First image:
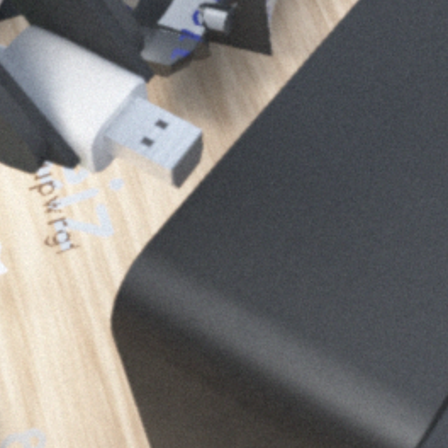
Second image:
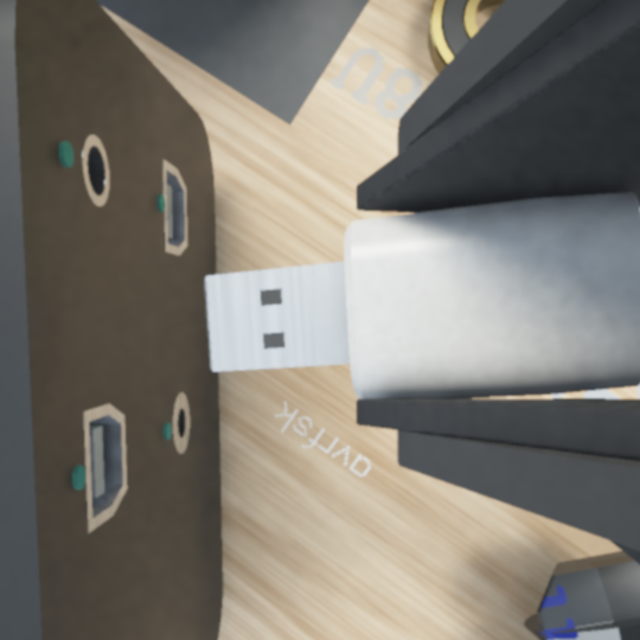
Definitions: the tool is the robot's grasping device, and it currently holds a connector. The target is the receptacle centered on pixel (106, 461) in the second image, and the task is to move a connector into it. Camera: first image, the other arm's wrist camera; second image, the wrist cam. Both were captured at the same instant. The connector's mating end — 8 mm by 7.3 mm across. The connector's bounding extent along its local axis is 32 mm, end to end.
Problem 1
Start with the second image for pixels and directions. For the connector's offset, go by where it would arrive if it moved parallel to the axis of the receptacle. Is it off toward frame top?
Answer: Yes

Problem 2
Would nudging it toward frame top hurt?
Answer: Yes

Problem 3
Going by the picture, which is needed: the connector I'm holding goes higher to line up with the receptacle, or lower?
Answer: lower

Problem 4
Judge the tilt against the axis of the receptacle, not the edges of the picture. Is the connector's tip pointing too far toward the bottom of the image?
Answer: Yes

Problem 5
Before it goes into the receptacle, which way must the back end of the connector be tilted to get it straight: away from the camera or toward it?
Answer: The back end must be tilted 6° away from the camera.

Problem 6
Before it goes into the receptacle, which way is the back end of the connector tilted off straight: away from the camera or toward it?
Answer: The back end is tilted 6° toward the camera.

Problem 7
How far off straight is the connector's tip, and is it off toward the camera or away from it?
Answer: 6°, away from the camera

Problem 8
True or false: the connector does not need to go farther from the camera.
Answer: False

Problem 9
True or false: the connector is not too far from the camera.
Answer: True
